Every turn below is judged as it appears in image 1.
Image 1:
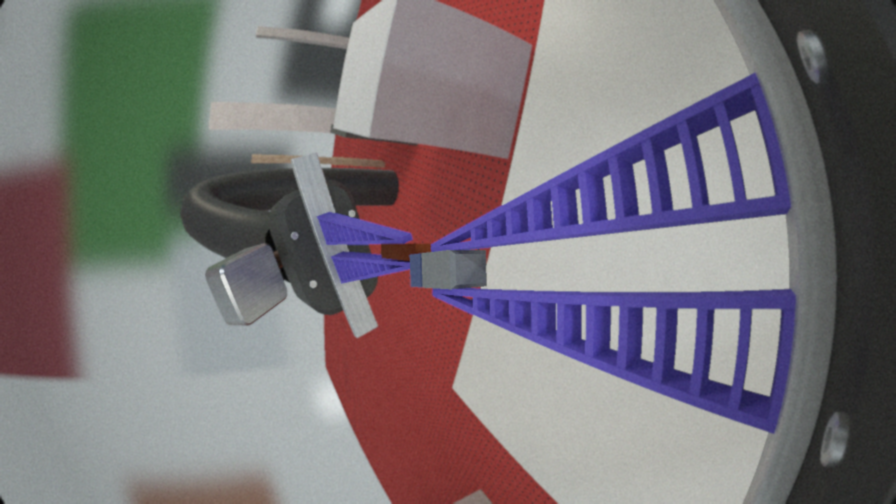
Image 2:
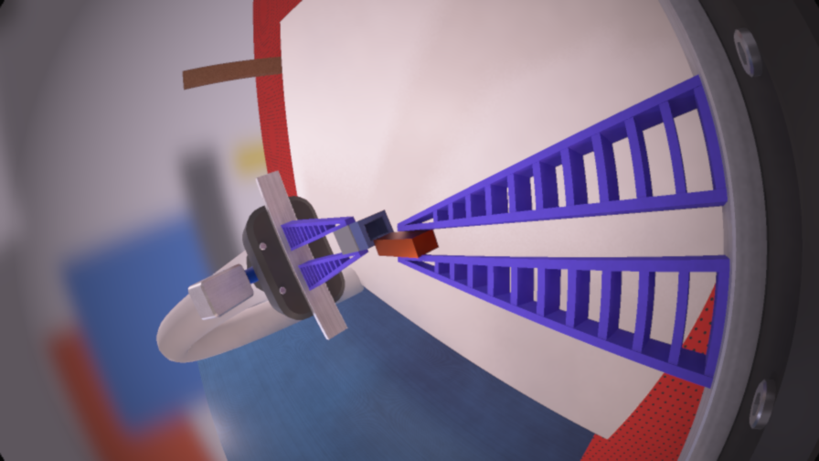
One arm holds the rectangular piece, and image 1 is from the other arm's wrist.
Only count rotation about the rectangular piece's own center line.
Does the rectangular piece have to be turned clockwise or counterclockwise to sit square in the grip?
counterclockwise
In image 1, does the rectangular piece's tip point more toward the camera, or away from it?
toward
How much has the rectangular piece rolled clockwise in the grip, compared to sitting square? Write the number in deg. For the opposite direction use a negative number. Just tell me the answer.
+20
